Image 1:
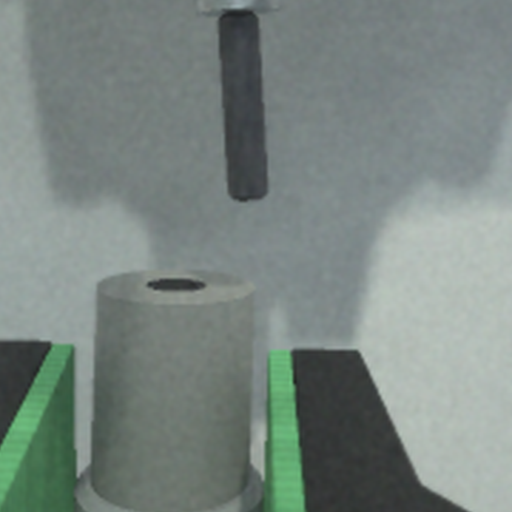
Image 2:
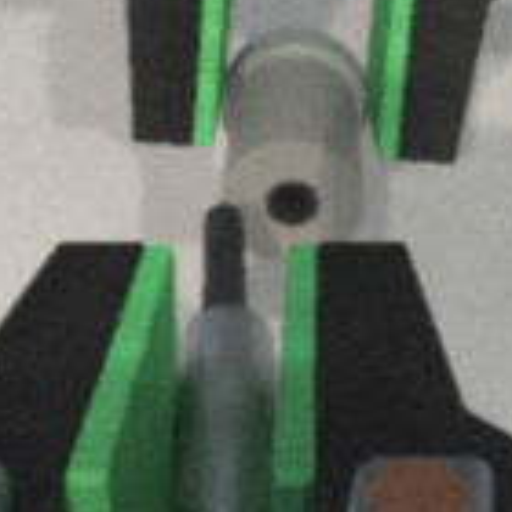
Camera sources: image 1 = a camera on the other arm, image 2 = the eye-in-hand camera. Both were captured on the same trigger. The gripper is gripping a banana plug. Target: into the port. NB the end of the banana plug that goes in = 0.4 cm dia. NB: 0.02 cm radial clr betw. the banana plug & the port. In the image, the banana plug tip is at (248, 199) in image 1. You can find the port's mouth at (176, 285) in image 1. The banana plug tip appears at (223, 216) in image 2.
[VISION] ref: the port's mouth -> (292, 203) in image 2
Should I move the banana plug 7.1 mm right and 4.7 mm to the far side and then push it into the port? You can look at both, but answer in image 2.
Not yet. Swing the banana plug's tail end 4.9° left, pivoting on its tip. Then make that move, and slide it straight in.
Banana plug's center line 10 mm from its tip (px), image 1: (242, 95)
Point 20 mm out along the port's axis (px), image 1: (182, 89)
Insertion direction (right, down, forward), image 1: [-0.03, 1.00, -0.03]
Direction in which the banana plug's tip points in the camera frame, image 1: [0.06, 1.00, 0.01]
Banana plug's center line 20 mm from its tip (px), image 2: (225, 362)
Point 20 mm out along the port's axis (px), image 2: (288, 335)
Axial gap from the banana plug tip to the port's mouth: 9.5 mm
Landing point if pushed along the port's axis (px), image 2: (230, 163)
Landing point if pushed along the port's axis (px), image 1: (245, 298)
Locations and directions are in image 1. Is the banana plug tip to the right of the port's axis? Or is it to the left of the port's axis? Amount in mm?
6.9 mm right
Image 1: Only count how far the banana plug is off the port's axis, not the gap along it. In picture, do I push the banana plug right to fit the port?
No
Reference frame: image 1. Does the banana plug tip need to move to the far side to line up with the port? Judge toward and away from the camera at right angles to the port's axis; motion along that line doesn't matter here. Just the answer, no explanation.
Yes
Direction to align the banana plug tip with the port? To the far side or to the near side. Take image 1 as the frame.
Far side
